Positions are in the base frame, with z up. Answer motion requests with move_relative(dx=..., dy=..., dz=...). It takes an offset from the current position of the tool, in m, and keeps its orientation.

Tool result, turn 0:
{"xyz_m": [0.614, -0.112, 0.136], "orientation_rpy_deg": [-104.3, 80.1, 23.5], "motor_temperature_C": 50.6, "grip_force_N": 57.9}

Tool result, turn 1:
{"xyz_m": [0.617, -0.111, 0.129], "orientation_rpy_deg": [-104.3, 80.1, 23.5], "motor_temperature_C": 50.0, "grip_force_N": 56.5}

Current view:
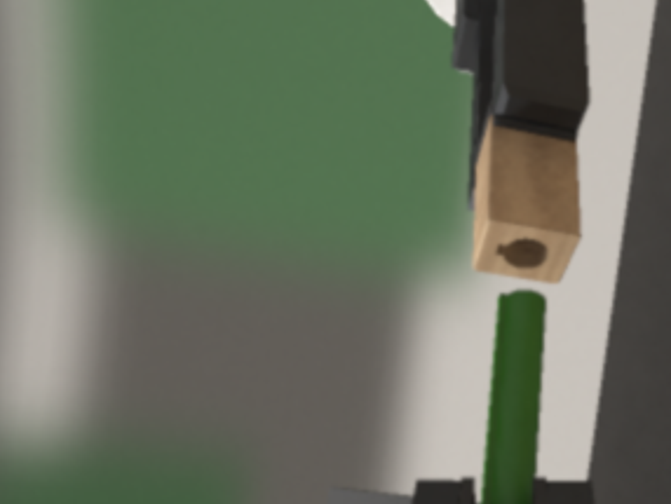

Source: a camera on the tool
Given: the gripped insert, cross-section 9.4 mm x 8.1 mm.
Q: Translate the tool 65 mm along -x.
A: move_relative(dx=-0.065, dy=0.000, dz=0.000)
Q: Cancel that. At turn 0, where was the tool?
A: [0.614, -0.112, 0.136]
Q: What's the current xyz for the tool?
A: [0.617, -0.111, 0.129]
